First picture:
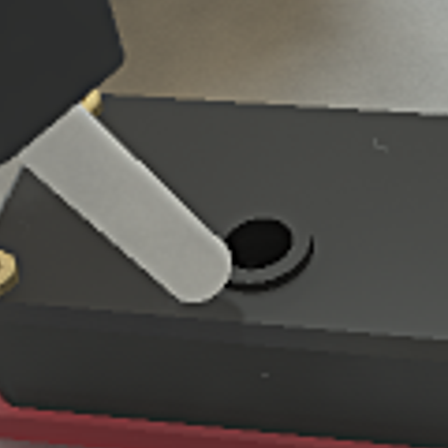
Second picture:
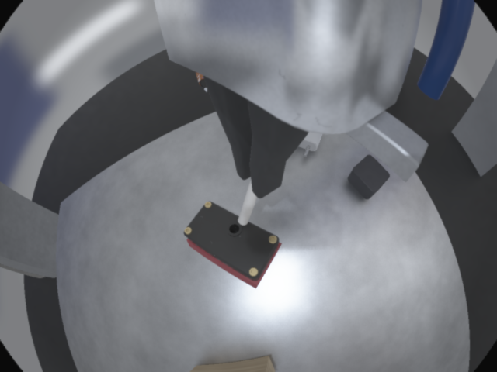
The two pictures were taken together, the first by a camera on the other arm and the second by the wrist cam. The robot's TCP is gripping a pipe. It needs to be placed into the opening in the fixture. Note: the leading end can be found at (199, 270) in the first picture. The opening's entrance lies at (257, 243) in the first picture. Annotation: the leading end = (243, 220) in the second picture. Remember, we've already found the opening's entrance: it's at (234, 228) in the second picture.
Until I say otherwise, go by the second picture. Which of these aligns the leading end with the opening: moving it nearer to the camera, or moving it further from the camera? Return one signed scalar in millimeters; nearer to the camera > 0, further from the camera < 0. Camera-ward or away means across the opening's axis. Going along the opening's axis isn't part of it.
3
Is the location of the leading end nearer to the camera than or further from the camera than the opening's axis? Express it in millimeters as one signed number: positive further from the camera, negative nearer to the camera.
3
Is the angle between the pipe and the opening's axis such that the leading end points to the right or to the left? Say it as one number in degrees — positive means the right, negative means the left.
-20
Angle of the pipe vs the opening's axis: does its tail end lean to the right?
Yes
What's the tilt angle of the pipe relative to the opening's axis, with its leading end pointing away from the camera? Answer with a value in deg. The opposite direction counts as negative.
-6
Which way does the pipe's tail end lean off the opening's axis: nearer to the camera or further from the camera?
Further
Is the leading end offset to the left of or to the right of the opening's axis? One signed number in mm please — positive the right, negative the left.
9
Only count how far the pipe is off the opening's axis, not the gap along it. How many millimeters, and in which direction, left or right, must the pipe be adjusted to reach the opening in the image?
9 mm, left
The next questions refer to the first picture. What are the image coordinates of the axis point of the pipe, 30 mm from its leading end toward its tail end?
(71, 152)
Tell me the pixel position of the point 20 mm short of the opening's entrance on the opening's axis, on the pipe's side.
(222, 124)
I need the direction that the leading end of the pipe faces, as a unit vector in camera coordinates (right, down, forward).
[0.30, 0.36, 0.88]
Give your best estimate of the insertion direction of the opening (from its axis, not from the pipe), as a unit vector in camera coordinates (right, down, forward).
[0.10, 0.64, 0.77]
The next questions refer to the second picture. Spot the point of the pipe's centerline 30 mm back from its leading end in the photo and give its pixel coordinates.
(251, 197)
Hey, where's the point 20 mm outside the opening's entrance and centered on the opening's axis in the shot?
(230, 219)
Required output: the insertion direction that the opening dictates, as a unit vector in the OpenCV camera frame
[0.08, 0.58, 0.81]
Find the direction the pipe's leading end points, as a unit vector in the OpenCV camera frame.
[-0.22, 0.71, 0.66]
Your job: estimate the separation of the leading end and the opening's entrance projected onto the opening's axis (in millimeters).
4 mm
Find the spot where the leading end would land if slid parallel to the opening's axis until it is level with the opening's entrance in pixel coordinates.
(243, 222)
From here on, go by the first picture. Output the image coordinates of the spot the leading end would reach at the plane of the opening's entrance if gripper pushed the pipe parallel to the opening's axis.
(207, 292)
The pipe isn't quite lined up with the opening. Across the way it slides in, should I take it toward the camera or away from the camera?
away
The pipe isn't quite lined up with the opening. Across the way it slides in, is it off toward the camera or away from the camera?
toward
